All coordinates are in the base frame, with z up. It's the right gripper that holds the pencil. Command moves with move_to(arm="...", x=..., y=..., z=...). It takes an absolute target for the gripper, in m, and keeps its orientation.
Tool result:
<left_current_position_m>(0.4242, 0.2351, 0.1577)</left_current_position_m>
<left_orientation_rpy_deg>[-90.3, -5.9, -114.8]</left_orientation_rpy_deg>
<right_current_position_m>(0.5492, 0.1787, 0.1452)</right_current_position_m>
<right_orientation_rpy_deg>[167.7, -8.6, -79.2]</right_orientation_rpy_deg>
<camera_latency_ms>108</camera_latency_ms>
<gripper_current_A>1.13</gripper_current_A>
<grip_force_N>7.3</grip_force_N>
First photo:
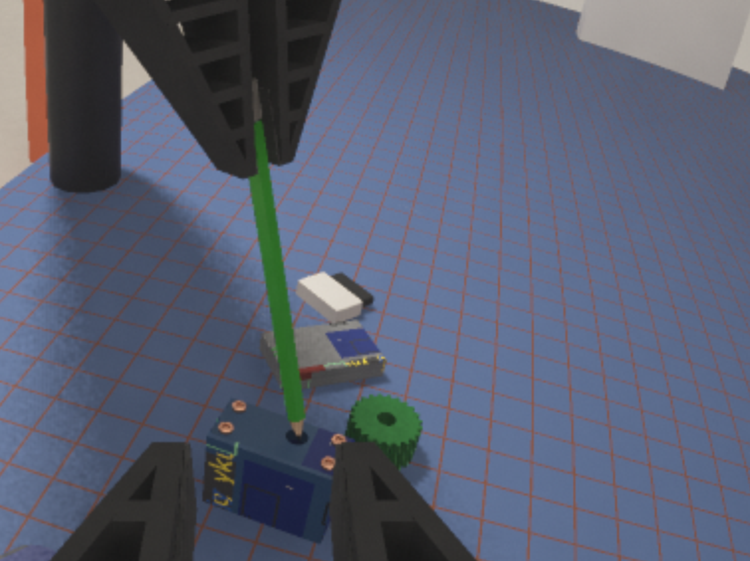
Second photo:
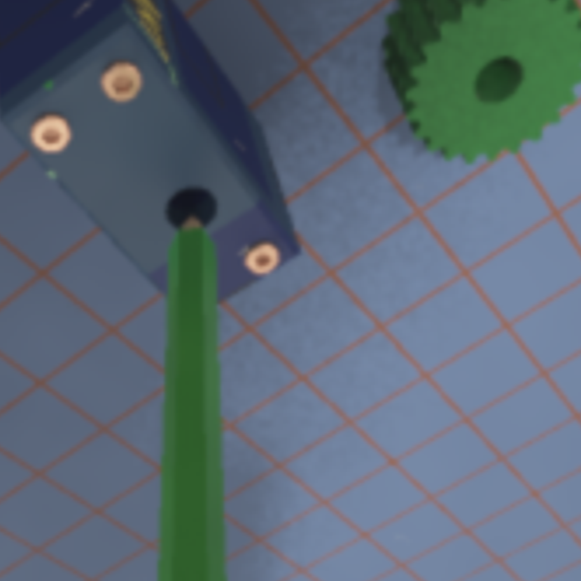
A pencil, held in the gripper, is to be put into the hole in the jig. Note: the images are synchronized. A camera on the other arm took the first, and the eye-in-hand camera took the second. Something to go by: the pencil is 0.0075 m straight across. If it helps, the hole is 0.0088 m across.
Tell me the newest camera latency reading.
108 ms
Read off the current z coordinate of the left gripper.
0.1577
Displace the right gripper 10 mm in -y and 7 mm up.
move_to(arm="right", x=0.5492, y=0.1687, z=0.1522)
